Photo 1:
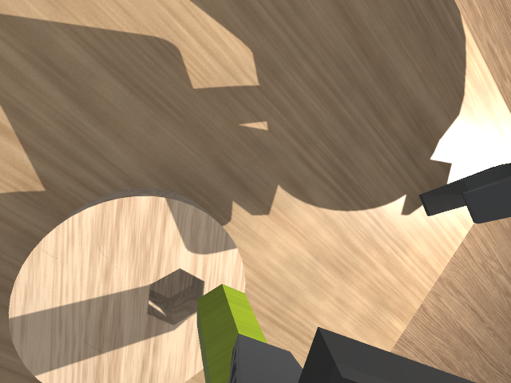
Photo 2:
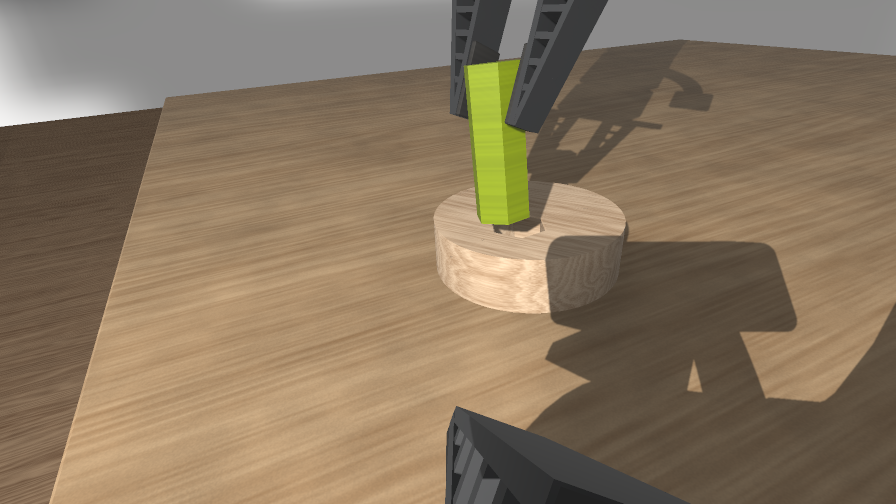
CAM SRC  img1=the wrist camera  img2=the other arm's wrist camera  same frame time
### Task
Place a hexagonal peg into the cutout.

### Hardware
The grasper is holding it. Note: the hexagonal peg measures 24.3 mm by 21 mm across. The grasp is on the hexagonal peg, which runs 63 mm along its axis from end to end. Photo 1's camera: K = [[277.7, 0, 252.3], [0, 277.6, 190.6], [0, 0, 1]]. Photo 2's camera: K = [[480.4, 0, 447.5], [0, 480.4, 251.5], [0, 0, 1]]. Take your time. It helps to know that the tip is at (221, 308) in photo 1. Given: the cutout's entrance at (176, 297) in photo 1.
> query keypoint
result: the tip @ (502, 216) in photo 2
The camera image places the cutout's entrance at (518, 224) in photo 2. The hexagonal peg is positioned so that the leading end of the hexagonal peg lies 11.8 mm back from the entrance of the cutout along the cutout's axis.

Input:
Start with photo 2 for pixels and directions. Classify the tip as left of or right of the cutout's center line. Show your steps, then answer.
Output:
Tip at (502, 216), cutout at (518, 224)
Gap along the axis ≈ 11.8 mm
Pushed straight in, it lands at (502, 240)
Its miss has a component of 15.5 px left
Scale that way ≈ 2.16 px/mm
Offset = 15.5 / 2.16 = 7.2 mm
Answer: left
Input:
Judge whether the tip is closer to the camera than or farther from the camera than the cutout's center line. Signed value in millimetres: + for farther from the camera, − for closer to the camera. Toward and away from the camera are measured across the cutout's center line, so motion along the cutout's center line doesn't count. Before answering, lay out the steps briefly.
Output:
Photo 2: tip at (502, 216), cutout at (518, 224)
Photo 1: tip at (221, 308), cutout at (176, 297)
Let g be the gap along the axis, d the offset away from photo 2's camera, and s the offset to the right in photo 2
s ≈ -7.2 mm
In photo 2 it looks 3.6 mm out along the axis: 0.9 g + 0.43 d + 0.01 s = 3.6
In photo 1 it looks 17.1 mm across the axis (right is positive): -0.99 d - 0.12 s = 17.1
Solving: g = 11.9 mm, d = -16.4 mm
Answer: -16.4
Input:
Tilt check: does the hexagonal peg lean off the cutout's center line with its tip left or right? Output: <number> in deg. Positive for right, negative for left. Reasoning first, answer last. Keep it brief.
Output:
Tip at (502, 216)
50 mm back along its center line: (494, 98)
If it were straight, that would be at (504, 99)
The difference has a component of 9.9 px left
At about 2.53 px/mm, that's 9.9 / 2.53 = 3.9 mm
Its rear end leans asin(3.9 / 50) = 4° that way, so its tip points right
Answer: 4
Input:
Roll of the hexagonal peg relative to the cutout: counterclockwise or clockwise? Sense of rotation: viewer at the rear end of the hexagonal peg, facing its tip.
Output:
counterclockwise
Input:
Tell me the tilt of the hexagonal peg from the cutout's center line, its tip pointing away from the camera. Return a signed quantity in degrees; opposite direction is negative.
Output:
-6
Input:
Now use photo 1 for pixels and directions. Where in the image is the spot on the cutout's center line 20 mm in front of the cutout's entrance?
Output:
(182, 322)
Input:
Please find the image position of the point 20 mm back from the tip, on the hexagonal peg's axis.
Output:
(230, 342)
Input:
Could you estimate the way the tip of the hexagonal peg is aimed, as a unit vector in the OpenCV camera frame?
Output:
[-0.29, -0.24, 0.93]
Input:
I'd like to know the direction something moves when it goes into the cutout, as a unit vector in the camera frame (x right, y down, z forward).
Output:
[-0.36, -0.13, 0.92]
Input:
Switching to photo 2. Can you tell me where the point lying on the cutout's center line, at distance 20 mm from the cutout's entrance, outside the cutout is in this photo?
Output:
(519, 185)
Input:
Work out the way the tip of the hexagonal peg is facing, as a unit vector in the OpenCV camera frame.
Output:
[0.11, 0.92, 0.37]
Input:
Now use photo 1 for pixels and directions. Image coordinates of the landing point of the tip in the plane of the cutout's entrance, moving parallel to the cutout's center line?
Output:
(214, 295)
